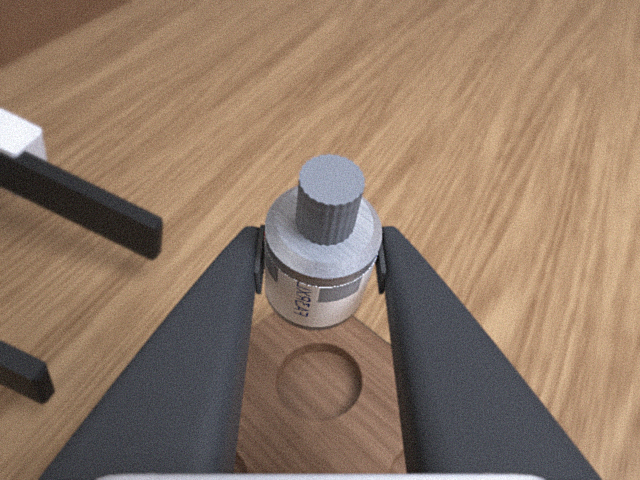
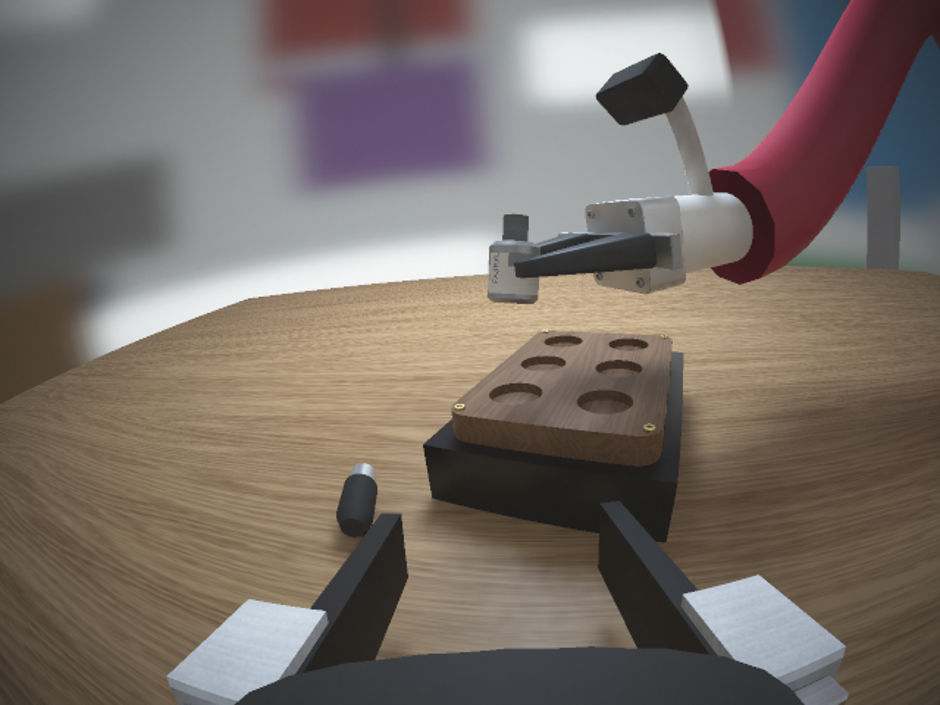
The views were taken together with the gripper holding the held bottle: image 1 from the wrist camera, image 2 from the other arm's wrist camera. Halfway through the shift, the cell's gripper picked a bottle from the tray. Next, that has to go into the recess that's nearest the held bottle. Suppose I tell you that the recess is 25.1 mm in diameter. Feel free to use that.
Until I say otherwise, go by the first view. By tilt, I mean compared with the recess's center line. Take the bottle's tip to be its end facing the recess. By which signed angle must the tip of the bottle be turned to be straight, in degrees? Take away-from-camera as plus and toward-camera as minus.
-11°
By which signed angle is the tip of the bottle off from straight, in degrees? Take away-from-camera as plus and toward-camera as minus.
+11°
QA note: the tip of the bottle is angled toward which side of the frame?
Left
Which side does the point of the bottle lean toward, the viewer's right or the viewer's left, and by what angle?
The viewer's left, 6°
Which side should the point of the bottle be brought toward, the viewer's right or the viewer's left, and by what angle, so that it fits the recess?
The viewer's right, 6°
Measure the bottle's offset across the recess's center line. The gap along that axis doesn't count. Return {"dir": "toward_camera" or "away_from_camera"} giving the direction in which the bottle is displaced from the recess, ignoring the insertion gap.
{"dir": "toward_camera"}
